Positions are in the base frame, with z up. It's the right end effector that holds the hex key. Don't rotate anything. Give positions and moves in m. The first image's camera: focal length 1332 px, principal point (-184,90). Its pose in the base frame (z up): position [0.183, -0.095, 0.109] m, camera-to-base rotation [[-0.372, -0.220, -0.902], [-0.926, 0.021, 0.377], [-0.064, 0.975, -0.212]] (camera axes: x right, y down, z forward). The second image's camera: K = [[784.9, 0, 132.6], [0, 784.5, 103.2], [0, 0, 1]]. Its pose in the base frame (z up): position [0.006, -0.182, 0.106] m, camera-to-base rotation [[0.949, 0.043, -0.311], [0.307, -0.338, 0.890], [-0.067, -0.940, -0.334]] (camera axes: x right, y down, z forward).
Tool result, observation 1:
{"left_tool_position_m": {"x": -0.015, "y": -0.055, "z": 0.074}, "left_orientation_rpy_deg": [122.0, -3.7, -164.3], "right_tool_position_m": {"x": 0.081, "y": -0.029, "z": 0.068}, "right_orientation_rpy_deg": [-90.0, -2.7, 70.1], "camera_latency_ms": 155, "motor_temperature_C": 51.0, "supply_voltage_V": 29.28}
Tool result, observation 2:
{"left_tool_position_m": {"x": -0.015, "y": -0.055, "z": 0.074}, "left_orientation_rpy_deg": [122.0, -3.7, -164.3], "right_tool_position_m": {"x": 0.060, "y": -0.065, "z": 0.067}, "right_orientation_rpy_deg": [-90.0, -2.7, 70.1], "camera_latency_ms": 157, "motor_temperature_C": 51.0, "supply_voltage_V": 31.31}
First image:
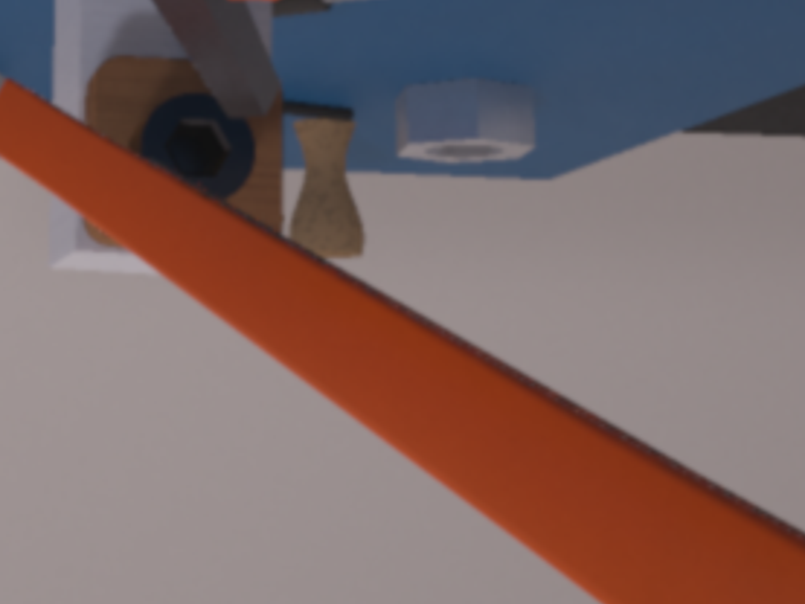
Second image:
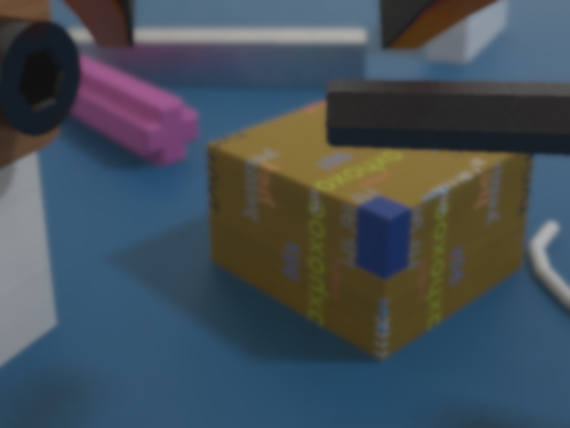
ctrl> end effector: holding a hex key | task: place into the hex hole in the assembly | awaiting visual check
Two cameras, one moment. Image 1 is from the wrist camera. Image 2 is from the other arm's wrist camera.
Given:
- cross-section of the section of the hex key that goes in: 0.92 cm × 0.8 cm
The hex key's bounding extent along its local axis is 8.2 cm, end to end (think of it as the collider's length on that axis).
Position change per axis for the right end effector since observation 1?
{"x": -0.021, "y": -0.036, "z": -0.001}
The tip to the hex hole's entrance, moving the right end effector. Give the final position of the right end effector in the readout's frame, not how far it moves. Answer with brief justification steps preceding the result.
Now at {"x": 0.060, "y": -0.065, "z": 0.067}
Move by {"x": -0.047, "y": 0.011, "z": -0.001}
x: 0.060 - 0.047 = 0.013
y: -0.065 + 0.011 = -0.054
z: 0.067 - 0.001 = 0.066
Answer: {"x": 0.013, "y": -0.054, "z": 0.066}
